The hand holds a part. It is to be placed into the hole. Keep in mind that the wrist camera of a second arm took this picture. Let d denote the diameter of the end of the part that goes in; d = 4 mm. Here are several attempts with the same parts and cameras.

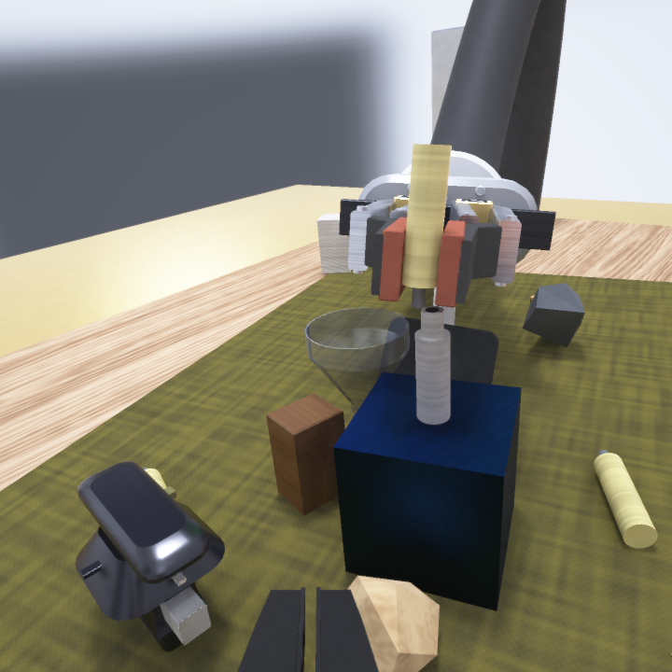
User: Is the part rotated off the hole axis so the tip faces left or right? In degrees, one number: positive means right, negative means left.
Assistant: -6
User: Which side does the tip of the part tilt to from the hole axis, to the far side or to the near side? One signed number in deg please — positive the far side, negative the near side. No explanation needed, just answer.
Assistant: -7
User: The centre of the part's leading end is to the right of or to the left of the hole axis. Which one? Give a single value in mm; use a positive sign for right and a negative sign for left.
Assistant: -4.6
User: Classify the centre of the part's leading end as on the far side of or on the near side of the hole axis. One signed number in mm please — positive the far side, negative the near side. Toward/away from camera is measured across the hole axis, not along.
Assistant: 2.1
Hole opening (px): (432, 309)
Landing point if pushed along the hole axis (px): (417, 307)

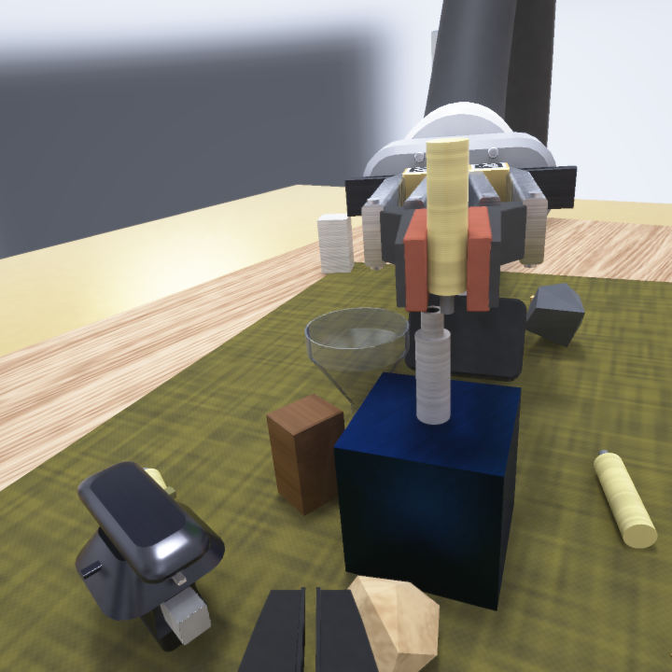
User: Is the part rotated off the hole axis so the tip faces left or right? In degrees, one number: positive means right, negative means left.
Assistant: 0
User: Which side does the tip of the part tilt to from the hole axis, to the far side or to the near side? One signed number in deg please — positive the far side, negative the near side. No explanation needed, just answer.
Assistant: 0
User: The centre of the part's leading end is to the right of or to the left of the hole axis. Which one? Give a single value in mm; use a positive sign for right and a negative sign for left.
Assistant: 4.4
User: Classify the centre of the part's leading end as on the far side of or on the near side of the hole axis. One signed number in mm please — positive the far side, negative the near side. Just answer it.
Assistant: -7.4
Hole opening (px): (432, 309)
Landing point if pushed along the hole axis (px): (447, 318)

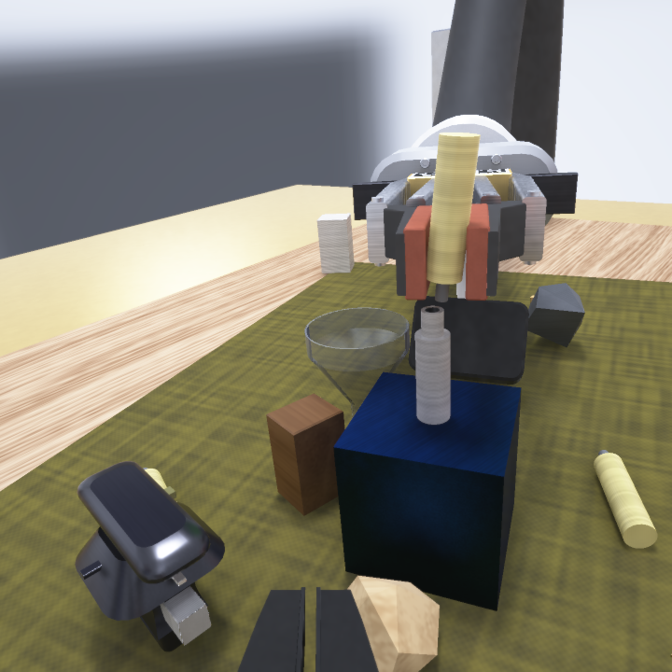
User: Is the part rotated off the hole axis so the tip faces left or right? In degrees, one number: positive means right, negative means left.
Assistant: -6
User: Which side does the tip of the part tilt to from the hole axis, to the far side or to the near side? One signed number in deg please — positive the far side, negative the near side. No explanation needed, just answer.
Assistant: 1
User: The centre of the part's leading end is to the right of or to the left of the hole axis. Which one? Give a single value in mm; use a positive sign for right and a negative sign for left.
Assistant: 2.7
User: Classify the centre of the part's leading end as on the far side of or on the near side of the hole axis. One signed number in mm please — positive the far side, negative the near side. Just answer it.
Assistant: 0.6
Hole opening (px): (432, 309)
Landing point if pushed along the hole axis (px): (441, 309)
